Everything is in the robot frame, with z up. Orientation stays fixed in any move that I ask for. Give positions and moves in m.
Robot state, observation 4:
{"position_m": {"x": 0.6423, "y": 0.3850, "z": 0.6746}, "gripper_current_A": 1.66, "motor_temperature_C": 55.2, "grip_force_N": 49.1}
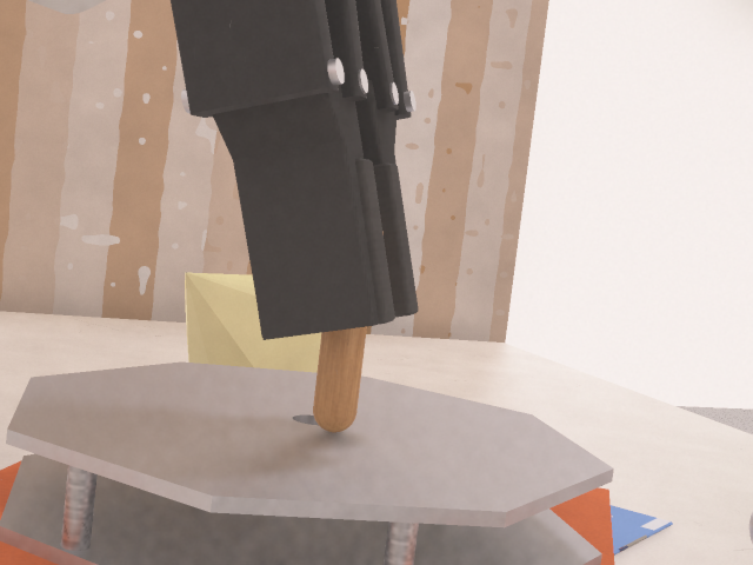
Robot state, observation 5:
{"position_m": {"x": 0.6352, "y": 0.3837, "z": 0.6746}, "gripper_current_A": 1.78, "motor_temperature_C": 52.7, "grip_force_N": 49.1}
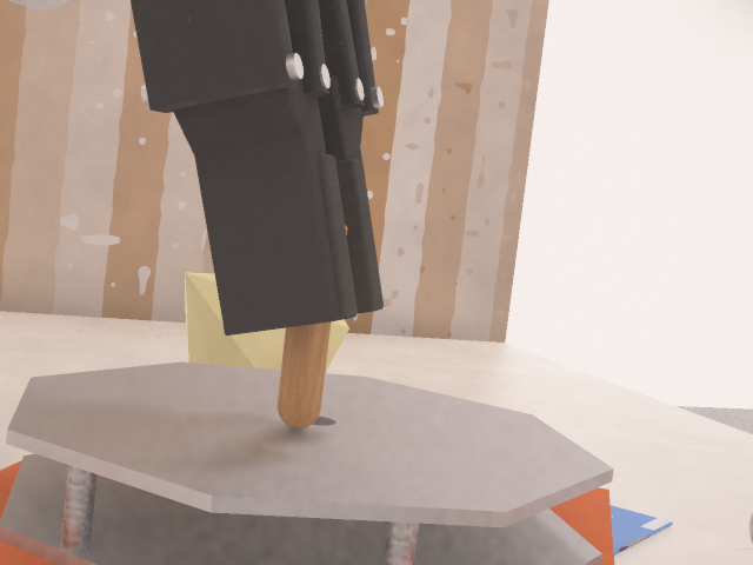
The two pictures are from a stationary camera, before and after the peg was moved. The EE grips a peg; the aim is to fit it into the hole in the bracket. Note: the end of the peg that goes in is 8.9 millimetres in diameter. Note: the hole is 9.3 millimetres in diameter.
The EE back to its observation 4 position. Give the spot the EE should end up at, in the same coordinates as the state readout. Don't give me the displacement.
{"x": 0.6423, "y": 0.3850, "z": 0.6746}
